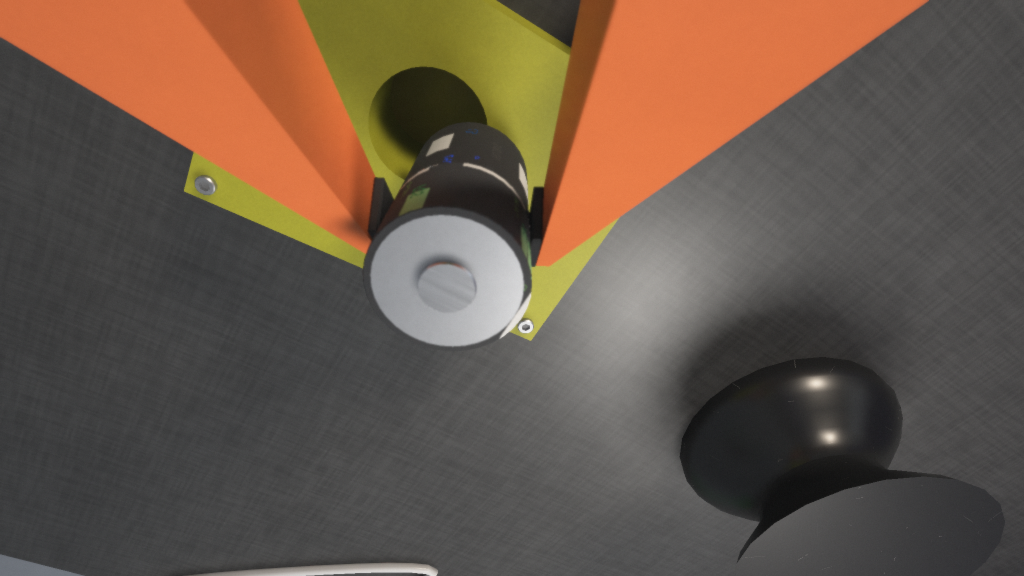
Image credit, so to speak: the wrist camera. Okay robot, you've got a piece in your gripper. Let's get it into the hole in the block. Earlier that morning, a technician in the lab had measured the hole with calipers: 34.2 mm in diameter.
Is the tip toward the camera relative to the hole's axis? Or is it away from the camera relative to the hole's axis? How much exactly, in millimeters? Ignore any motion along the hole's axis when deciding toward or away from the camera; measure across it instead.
away, 9.8 mm

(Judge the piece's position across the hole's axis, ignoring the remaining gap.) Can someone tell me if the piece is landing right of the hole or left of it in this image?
It's landing right of it.

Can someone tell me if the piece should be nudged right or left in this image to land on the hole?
It should be nudged left.

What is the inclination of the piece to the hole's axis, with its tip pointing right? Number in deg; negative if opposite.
+2.8

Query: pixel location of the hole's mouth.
(428, 130)

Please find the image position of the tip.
(471, 178)

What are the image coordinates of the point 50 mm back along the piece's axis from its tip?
(453, 258)

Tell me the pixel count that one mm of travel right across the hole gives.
3.6

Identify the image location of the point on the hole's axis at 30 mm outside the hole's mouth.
(416, 163)

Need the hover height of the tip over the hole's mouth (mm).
4.2 mm

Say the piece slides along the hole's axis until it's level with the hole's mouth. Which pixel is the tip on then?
(471, 174)
